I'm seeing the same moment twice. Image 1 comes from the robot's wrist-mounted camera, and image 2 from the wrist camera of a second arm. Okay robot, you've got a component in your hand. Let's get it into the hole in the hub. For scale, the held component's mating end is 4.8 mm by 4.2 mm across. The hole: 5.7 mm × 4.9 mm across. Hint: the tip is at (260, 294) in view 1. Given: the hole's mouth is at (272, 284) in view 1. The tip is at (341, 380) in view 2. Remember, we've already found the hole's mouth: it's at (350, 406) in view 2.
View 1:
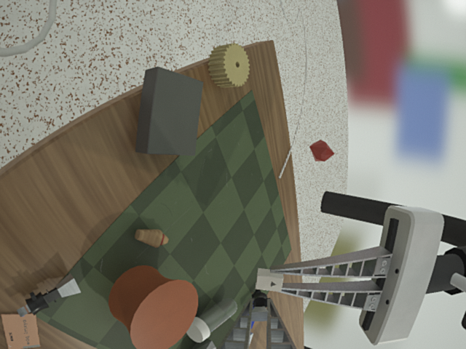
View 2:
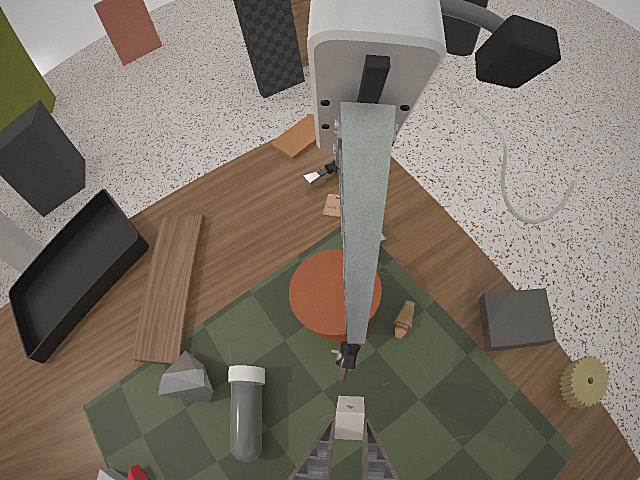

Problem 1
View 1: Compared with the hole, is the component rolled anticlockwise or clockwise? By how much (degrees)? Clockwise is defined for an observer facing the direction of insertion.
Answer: Unclear from this view: probably between 24 degrees clockwise and 19 degrees anticlockwise. I'd look again from closer, or from another side.
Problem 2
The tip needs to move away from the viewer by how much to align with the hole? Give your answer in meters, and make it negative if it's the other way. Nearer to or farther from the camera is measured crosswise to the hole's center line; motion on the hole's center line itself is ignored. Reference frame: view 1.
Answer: -0.0048
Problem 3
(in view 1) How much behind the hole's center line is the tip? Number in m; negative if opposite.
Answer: 0.0048
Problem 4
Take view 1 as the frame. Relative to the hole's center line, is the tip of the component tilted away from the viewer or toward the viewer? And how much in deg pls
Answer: 10 degrees away
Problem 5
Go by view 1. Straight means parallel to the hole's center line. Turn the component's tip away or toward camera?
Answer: toward
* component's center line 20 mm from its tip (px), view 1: (260, 303)
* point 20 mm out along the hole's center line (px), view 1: (272, 295)
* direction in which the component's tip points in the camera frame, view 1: [0.11, 0.15, 0.98]
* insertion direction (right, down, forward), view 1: [0.13, -0.03, 0.99]
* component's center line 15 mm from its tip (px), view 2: (348, 354)
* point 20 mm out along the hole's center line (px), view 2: (352, 371)
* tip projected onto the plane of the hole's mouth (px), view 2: (340, 399)
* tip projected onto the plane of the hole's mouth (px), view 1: (261, 288)
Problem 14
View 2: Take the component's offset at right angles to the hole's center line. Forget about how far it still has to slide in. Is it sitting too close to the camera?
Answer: No
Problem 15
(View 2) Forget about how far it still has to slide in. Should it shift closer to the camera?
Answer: Yes
